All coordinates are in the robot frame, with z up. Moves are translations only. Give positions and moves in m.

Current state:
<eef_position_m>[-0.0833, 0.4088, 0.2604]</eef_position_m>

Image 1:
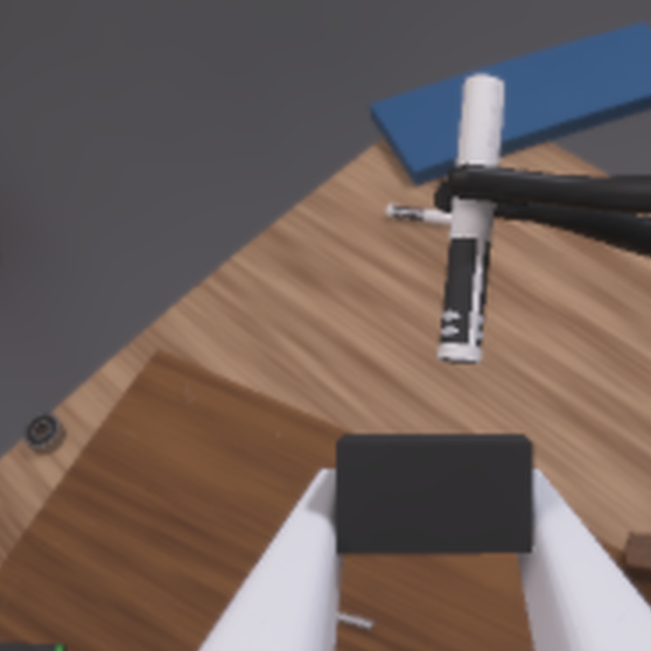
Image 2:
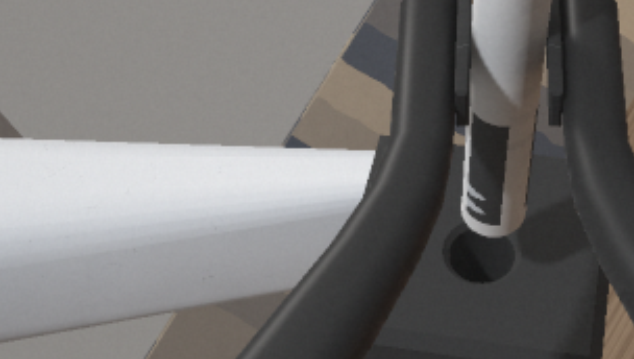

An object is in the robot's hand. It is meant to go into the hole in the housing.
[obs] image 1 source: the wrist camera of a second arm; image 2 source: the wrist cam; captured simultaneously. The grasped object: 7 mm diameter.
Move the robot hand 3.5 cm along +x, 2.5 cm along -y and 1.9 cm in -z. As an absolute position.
[-0.0483, 0.3838, 0.2414]
